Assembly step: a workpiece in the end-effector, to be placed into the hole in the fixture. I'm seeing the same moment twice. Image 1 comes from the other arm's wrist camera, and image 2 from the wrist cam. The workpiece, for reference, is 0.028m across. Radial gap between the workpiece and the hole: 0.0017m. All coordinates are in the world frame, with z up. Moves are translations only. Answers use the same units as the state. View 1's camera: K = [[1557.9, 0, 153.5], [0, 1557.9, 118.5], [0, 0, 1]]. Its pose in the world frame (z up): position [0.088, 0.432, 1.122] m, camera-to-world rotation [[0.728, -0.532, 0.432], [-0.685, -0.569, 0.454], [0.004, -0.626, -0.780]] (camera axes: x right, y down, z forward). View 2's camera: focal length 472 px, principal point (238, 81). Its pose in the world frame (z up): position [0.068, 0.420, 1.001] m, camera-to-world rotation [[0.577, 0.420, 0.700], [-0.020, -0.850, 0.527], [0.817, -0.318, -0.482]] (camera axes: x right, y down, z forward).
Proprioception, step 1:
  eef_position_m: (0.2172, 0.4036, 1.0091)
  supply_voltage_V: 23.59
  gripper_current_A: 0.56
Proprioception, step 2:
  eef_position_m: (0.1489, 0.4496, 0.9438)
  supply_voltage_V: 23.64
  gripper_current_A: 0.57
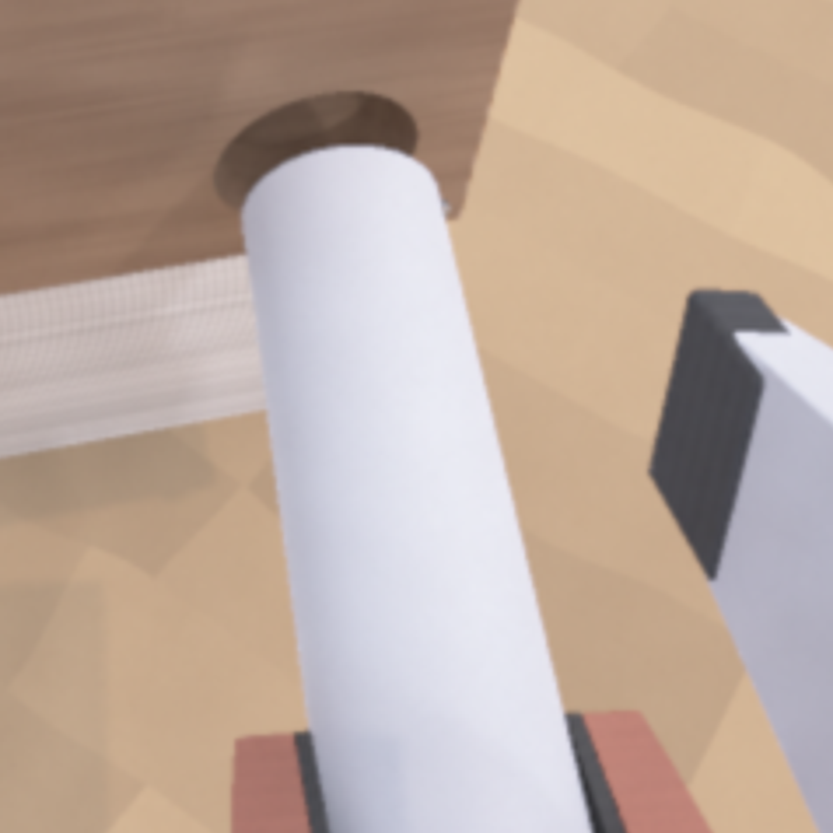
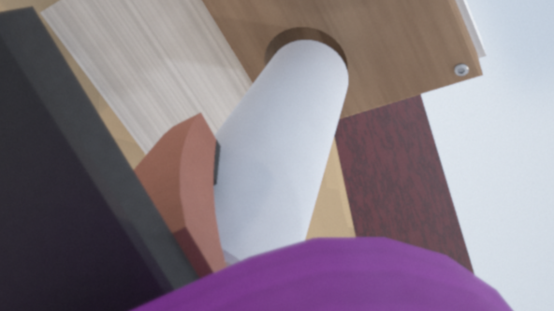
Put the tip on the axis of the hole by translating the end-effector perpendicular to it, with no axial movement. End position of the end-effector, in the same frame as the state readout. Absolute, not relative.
(0.1489, 0.4496, 0.9405)
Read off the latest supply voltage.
23.64 V
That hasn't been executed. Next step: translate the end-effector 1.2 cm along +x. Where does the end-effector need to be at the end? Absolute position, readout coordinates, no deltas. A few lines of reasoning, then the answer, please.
Now at (0.1489, 0.4496, 0.9438)
Move by (0.0120, 0.0000, 0.0000)
x: 0.1489 + 0.0120 = 0.1609
y: 0.4496 + 0.0000 = 0.4496
z: 0.9438 + 0.0000 = 0.9438
=> (0.1609, 0.4496, 0.9438)
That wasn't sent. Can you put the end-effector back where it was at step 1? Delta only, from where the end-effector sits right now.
(0.0683, -0.0460, 0.0653)
